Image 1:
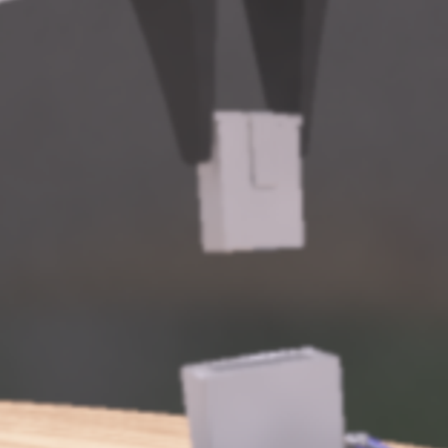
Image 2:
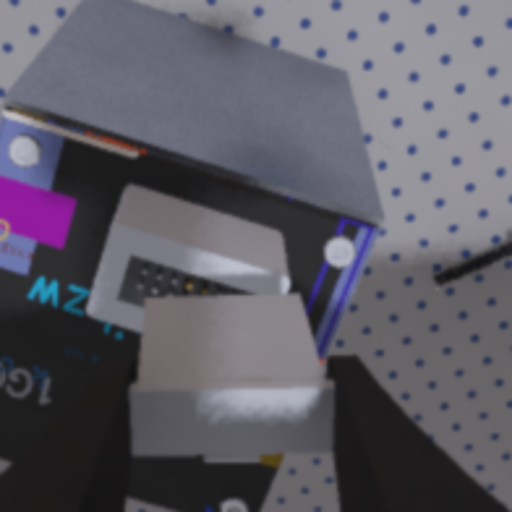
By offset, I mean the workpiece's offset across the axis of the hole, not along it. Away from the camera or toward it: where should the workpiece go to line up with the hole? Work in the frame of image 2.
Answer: Away from it

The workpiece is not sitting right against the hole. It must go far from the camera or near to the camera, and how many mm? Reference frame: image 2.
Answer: Far from the camera, by 6.0 mm.

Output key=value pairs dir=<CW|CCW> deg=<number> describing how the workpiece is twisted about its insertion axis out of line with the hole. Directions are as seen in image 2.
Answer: dir=CCW deg=19

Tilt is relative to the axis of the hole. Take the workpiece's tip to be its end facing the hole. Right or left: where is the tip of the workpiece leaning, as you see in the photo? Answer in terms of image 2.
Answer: left

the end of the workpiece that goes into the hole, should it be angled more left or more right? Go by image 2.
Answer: right

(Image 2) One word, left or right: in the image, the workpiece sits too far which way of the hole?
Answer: right

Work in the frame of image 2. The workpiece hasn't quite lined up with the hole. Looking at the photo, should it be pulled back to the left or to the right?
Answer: It should be pulled back to the left.
